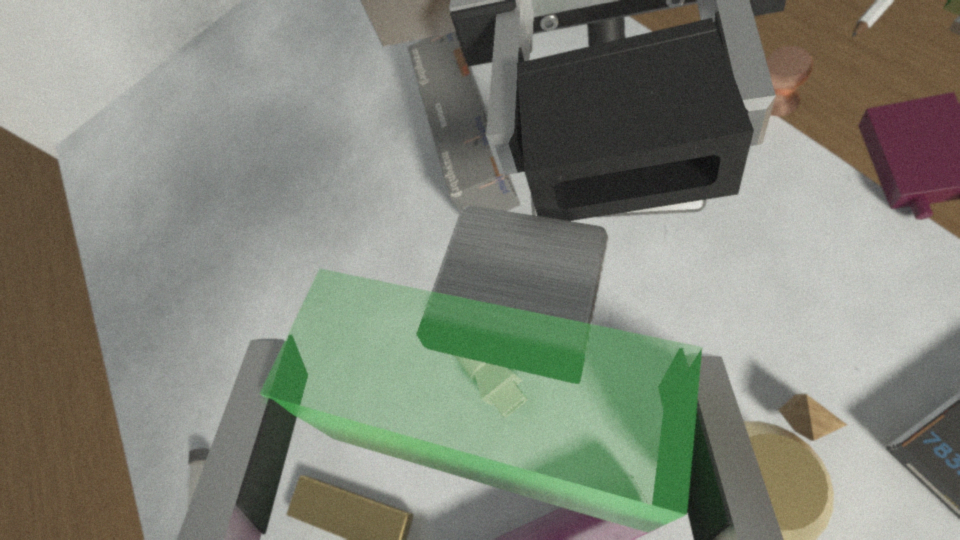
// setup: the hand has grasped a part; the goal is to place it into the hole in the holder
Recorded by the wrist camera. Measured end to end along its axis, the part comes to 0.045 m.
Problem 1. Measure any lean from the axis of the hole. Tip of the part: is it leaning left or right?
Right.
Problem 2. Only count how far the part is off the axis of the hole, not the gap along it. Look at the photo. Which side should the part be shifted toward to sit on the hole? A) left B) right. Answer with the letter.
B
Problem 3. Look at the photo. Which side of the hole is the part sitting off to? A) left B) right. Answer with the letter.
A
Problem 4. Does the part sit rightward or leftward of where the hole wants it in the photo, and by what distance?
Leftward, 19 mm
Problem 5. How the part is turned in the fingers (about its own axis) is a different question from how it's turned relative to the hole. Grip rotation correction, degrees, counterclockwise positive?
-9°
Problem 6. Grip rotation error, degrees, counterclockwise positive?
+9°
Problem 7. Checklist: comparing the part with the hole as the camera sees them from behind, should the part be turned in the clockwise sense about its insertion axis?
No
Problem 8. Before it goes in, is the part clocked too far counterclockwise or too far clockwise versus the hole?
clockwise
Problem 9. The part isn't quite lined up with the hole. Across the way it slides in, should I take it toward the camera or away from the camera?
toward
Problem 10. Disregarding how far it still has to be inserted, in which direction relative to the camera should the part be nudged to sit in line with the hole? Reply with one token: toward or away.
toward
